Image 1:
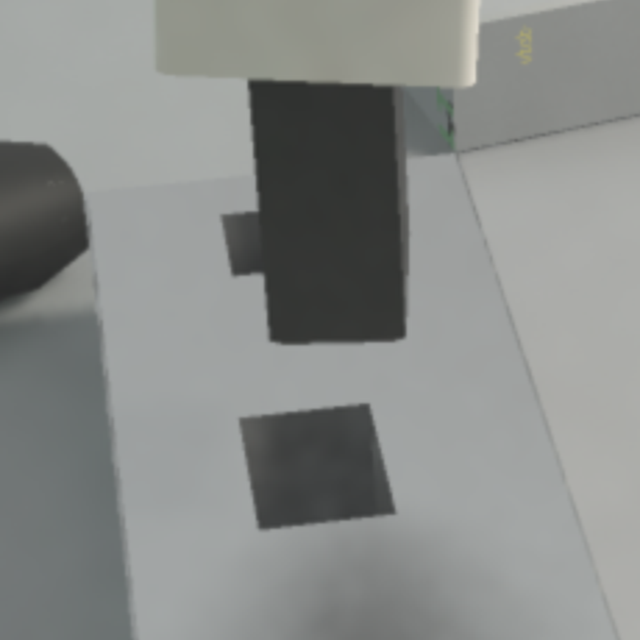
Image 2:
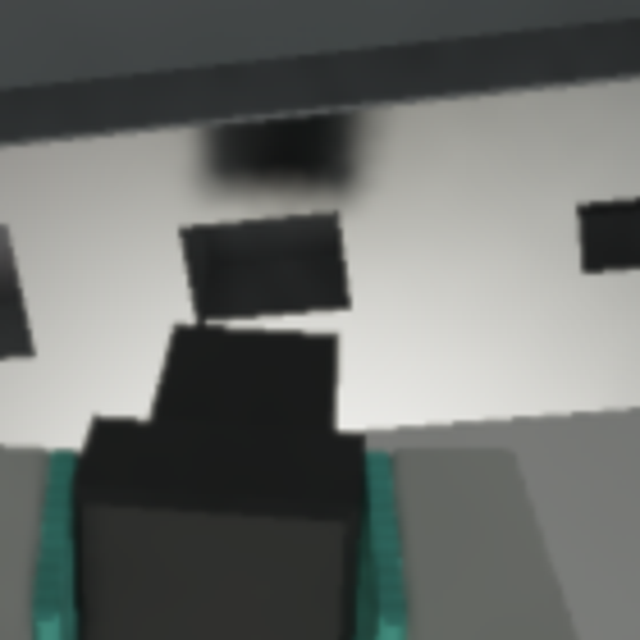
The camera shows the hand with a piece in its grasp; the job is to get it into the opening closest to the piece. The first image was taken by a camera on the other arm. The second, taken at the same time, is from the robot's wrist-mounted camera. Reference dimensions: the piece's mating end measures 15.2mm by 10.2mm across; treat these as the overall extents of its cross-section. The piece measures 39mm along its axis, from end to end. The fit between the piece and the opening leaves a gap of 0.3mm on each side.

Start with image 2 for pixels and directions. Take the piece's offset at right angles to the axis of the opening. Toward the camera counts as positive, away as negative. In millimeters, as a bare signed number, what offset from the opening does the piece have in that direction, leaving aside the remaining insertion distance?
-2.8

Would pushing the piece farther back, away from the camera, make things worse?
Yes

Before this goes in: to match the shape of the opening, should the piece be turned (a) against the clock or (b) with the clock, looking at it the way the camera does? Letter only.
a

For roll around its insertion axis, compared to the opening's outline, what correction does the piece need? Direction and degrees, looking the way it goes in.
Counterclockwise 9°

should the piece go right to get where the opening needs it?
no
